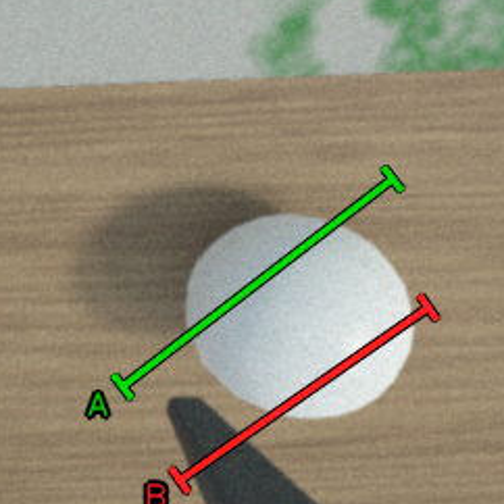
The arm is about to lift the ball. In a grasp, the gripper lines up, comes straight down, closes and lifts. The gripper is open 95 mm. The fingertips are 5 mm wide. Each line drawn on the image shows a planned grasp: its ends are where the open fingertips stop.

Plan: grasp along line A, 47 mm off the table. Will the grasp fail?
Yes
